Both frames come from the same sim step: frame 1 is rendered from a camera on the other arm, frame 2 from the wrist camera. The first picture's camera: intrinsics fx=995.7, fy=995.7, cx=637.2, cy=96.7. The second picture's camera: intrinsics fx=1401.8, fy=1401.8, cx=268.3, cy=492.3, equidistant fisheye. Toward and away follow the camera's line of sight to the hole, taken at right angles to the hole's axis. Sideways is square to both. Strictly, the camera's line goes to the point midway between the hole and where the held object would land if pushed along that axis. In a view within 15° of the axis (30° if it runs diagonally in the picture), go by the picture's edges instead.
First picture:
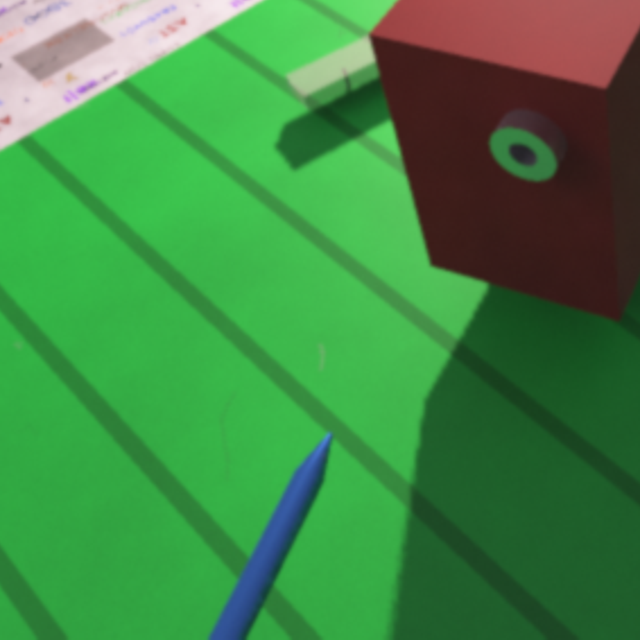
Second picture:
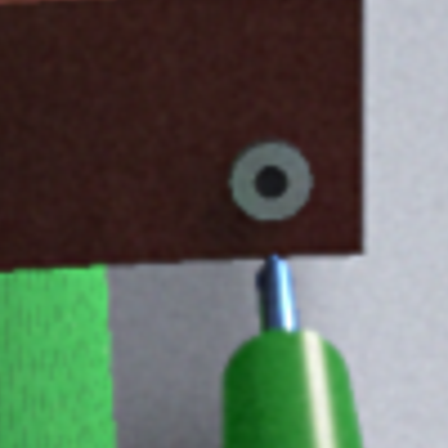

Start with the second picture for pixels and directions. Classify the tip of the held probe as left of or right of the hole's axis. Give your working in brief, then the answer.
Tip at (271, 256), hole at (271, 182)
Gap along the axis ≈ 56.5 mm
Pushed straight in, it lands at (246, 152)
Its miss has a component of 25.1 px left
Scale that way ≈ 6.16 px/mm
Offset = 25.1 / 6.16 = 4.1 mm
Answer: left
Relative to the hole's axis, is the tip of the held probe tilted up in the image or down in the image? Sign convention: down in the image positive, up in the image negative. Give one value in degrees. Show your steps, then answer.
Tip at (271, 256)
30 mm back along its center line: (283, 366)
If it were straight, that would be at (292, 344)
The difference has a component of 23.1 px down in the image
At about 8.91 px/mm, that's 23.1 / 8.91 = 2.6 mm
Its rear end leans asin(2.6 / 30) = 5° that way, so its tip points up in the image
Answer: -5
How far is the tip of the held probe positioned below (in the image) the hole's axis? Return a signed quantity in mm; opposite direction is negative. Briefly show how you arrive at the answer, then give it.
Tip at (271, 256), hole at (271, 182)
Gap along the axis ≈ 56.5 mm
Pushed straight in, it lands at (246, 152)
Its miss has a component of 30.5 px up in the image
Scale that way ≈ 5.94 px/mm
Offset = 30.5 / 5.94 = 5.1 mm
Answer: -5.1
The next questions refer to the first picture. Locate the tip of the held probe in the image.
(330, 434)
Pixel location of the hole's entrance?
(522, 154)
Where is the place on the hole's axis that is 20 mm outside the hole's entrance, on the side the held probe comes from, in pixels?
(472, 238)
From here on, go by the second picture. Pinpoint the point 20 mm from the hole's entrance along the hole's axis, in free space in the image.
(281, 215)
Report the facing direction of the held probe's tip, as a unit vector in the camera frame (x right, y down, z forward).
[-0.04, -0.53, 0.85]
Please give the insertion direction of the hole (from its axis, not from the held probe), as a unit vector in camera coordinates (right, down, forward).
[-0.07, -0.46, 0.89]
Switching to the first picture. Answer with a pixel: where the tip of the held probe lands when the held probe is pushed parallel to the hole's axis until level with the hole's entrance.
(499, 163)
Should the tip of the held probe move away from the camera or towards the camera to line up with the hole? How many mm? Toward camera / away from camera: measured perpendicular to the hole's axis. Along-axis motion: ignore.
towards, 5.9 mm
